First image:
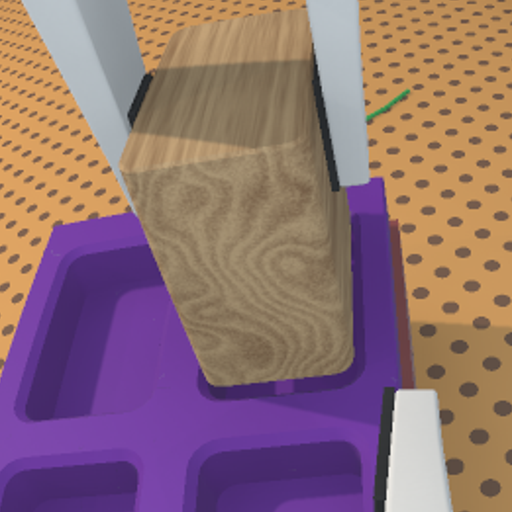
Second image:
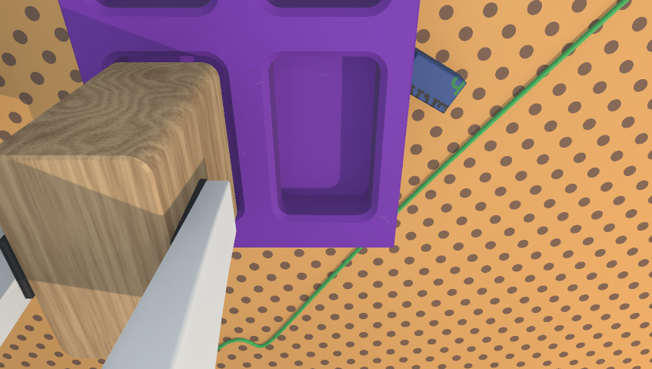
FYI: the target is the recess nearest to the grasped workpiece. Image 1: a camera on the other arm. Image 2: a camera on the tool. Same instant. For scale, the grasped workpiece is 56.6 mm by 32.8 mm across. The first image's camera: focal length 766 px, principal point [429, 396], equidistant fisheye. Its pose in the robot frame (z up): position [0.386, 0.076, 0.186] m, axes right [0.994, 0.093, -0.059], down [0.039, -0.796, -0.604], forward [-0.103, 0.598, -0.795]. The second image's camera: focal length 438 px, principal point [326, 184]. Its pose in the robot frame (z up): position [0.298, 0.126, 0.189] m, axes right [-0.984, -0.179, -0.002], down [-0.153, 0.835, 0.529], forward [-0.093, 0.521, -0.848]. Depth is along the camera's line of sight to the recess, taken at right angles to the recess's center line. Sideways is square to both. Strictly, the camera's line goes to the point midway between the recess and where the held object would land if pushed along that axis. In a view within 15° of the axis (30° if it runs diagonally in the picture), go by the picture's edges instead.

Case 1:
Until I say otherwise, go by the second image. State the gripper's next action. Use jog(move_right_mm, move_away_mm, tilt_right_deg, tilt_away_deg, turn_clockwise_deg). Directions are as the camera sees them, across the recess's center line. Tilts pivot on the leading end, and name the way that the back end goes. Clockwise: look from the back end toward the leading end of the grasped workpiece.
jog(-0.1, -0.2, 0, 0, 0)
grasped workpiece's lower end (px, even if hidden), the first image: [283, 289]
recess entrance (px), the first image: [283, 293]
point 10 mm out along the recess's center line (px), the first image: [275, 262]
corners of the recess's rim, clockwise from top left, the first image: [227, 226], [352, 209], [357, 380], [203, 396]
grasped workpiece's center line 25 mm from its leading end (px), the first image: [261, 206]
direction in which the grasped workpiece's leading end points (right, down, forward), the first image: [0.06, 0.61, 0.79]
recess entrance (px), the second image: [179, 146]
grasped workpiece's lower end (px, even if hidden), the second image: [178, 149]
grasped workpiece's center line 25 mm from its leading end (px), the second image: [152, 191]
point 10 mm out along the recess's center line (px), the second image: [170, 161]
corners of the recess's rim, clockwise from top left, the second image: [104, 58], [220, 58], [240, 218], [147, 218]
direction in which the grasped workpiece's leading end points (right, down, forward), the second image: [0.00, -0.53, 0.85]
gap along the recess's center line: 1.2 mm
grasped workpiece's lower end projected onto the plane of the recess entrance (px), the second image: [179, 147]
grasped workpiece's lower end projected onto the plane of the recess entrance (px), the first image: [284, 292]
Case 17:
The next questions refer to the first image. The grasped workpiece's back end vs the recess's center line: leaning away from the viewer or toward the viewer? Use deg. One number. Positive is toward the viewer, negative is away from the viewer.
0
